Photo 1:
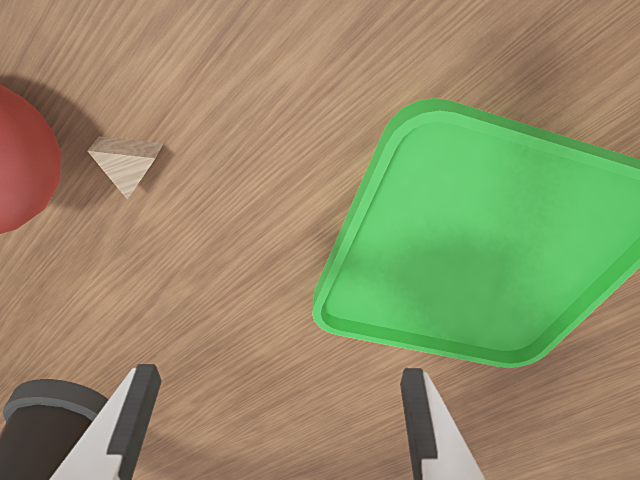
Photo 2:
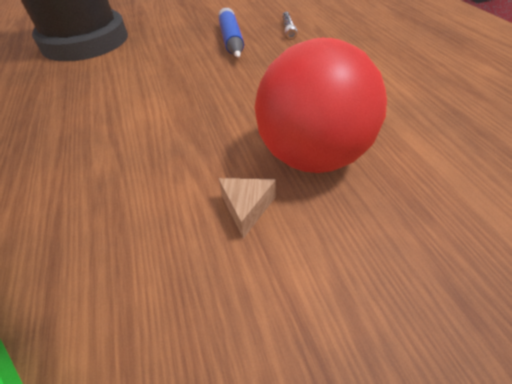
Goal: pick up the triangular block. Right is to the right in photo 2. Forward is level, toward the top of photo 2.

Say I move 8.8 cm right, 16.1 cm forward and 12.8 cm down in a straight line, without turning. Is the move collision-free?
No
